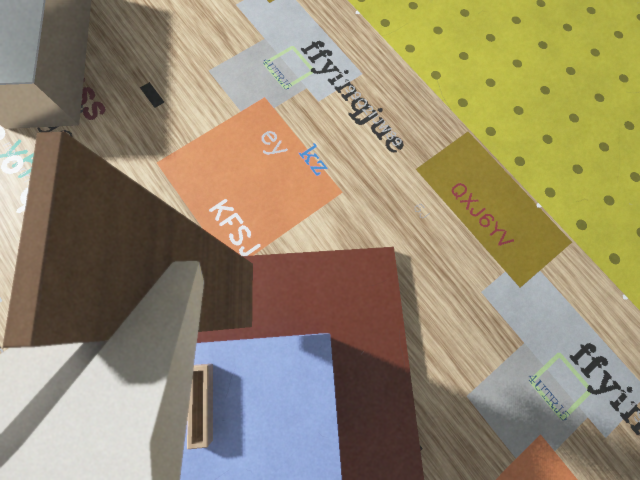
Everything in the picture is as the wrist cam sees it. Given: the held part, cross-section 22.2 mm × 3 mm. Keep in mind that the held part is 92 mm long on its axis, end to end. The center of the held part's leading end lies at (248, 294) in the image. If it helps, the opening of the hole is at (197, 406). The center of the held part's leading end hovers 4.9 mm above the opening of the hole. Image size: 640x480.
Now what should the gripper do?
Tilt the held part's back end 5° to the right and 2° toward the top of the picture, pivoting on its tip. Twist it 3° anticlockwise, as seen from its back end. Move the held part 15.9 mm to the left and 37.1 mm toward the bottom of the picture. Then slide it straight in.
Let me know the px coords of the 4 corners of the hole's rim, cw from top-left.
(192, 371), (203, 370), (202, 443), (191, 444)
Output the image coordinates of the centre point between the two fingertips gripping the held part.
(169, 269)
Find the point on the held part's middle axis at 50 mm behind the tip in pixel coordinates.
(194, 279)
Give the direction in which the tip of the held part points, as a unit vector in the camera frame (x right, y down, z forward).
[0.04, 0.22, 0.97]
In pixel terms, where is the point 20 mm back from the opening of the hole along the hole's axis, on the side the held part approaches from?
(177, 420)
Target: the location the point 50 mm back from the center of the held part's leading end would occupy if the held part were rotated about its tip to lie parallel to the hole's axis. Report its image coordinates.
(214, 271)
